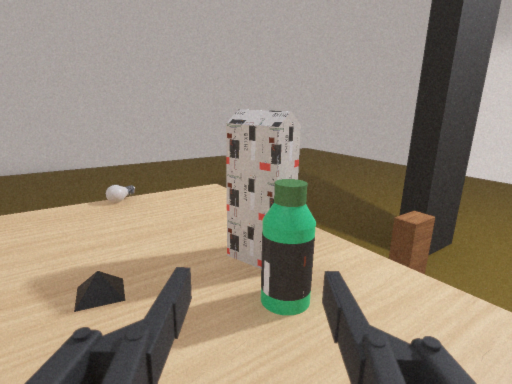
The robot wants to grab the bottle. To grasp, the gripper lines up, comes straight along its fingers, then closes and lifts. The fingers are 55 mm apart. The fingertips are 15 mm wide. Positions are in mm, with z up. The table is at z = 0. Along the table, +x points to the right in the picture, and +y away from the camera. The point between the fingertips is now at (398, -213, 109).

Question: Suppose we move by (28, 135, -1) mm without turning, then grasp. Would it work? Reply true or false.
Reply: false

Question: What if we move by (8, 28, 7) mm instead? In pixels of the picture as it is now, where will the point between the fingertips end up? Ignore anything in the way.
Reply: (272, 242)

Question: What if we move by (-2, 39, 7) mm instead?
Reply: (252, 231)

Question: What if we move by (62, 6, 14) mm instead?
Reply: (403, 250)

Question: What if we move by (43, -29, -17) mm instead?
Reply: (380, 377)

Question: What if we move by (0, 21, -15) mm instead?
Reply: (256, 287)

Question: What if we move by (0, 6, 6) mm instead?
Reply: (257, 263)

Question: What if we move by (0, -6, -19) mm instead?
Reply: (256, 331)

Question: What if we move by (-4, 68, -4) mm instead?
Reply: (250, 230)
